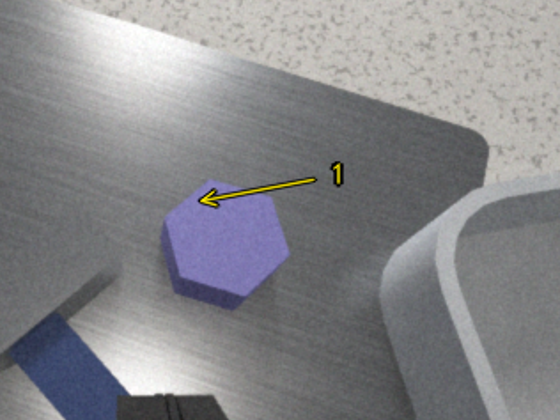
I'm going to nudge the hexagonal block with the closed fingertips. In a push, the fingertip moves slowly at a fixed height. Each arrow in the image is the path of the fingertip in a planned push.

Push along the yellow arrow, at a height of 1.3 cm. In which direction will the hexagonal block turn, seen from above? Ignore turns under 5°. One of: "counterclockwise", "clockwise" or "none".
counterclockwise
